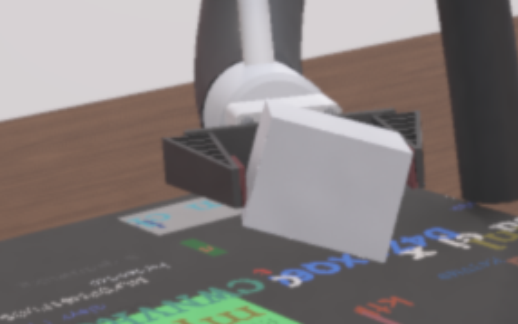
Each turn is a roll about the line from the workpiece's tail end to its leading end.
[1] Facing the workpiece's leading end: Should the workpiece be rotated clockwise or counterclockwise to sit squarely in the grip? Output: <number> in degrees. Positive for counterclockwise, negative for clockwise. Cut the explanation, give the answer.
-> +20
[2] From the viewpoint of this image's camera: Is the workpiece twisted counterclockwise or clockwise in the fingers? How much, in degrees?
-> 20 degrees clockwise
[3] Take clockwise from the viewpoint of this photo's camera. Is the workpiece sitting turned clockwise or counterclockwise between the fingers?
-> clockwise
